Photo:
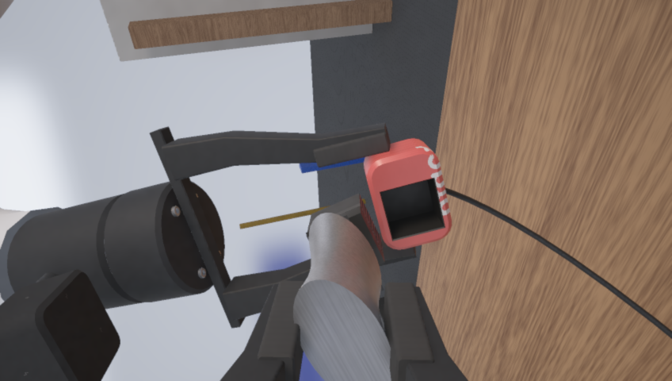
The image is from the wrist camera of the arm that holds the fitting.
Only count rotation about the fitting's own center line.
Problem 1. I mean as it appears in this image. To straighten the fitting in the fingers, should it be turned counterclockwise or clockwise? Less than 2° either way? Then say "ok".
clockwise

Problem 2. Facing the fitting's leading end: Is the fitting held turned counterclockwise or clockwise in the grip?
clockwise

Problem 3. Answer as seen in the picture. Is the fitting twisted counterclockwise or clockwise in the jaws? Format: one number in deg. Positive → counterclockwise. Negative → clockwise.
26

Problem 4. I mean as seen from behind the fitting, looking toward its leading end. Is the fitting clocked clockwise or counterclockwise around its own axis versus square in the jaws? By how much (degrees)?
counterclockwise, 26°
